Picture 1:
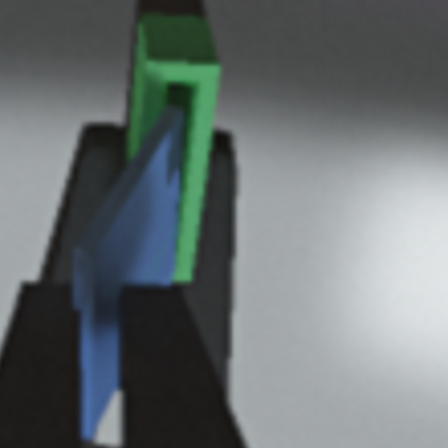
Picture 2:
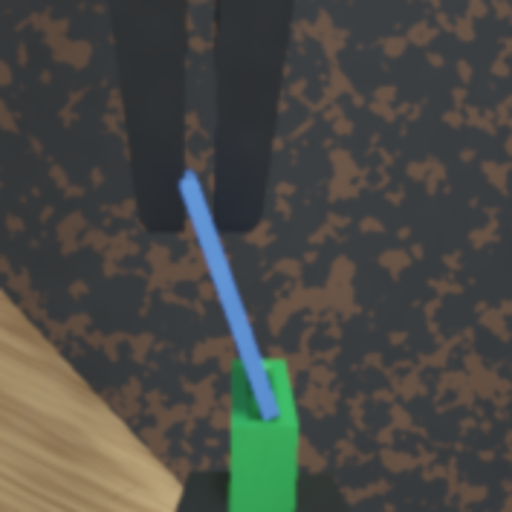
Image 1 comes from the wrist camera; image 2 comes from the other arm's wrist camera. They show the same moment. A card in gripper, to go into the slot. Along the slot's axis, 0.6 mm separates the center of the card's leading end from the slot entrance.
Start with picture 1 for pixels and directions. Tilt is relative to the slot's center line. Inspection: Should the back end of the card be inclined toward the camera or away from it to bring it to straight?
The back end should be inclined 4° away from the camera.

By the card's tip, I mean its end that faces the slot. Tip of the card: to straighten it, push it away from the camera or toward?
Toward

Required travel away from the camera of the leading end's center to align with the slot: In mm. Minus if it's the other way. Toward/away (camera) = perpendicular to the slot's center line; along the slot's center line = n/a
-2.1

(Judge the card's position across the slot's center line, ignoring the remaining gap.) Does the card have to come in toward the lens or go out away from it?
in

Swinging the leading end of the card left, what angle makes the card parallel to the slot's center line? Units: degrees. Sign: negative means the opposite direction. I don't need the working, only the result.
19

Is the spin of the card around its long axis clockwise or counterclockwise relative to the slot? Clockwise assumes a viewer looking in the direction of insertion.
Counterclockwise
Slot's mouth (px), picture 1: [170, 177]
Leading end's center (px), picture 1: [170, 194]
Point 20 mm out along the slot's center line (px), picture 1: [182, 273]
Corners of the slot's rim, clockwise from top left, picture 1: [167, 83], [194, 85], [172, 263], [146, 262]
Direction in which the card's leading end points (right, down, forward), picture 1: [0.36, -0.46, 0.81]
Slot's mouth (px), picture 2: [261, 389]
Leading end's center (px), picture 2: [263, 390]
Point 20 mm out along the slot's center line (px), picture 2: [264, 252]
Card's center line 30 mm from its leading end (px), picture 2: [192, 190]
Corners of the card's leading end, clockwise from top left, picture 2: [249, 369], [262, 364], [280, 416], [264, 421]
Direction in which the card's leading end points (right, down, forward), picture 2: [0.33, 0.90, 0.28]
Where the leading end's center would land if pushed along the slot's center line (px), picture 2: [263, 394]
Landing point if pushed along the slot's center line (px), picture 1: [170, 192]

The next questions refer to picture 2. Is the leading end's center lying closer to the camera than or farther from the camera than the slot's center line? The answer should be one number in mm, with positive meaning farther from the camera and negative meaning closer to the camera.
-2.1

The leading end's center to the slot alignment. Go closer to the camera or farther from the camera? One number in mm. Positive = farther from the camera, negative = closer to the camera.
2.1
